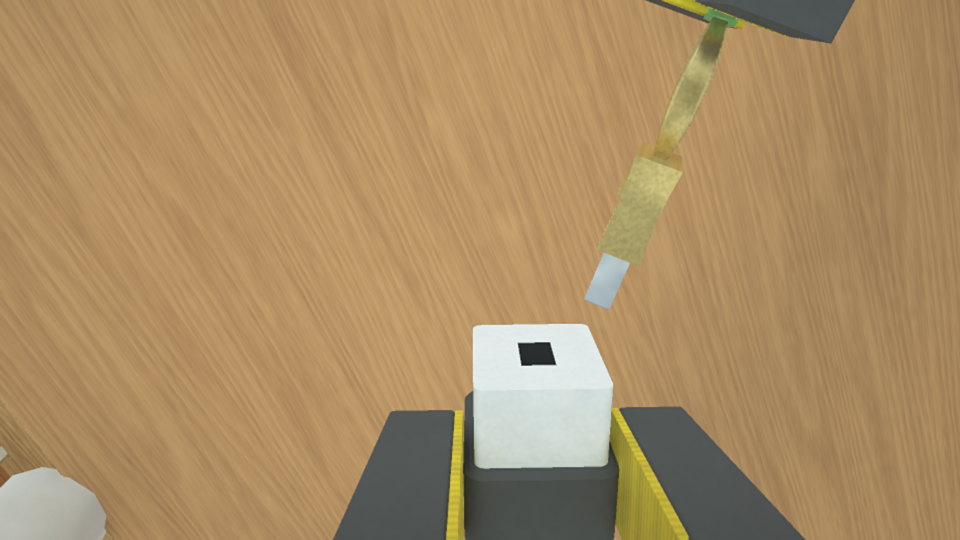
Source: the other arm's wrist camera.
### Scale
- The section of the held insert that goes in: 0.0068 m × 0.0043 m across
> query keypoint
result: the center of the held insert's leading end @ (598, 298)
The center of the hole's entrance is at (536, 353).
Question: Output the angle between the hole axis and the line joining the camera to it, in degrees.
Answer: 64
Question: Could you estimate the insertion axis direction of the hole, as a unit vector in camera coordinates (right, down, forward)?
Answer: [0.01, 0.95, 0.32]
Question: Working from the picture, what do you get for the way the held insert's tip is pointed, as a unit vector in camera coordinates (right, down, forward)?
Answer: [-0.30, 0.88, 0.38]
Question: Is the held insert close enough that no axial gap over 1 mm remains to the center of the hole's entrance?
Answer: Yes
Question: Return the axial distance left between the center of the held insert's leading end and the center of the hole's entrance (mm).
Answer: 0.8
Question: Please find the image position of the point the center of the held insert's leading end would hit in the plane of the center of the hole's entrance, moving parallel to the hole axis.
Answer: (598, 302)
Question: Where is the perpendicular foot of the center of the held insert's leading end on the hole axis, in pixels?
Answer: (536, 347)
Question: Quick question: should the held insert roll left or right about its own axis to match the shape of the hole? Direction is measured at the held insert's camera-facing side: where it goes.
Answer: Right
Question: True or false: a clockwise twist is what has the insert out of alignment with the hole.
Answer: True
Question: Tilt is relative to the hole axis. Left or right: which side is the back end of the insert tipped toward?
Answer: Right
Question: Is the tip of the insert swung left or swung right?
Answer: It's swung left.
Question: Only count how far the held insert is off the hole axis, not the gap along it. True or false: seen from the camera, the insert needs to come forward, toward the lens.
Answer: True
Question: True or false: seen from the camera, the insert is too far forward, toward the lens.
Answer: False
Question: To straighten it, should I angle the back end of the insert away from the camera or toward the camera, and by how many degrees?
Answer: Away from the camera, 2 degrees
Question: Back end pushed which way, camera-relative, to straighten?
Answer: Away from the camera.
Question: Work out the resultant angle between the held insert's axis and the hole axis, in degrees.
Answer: 19
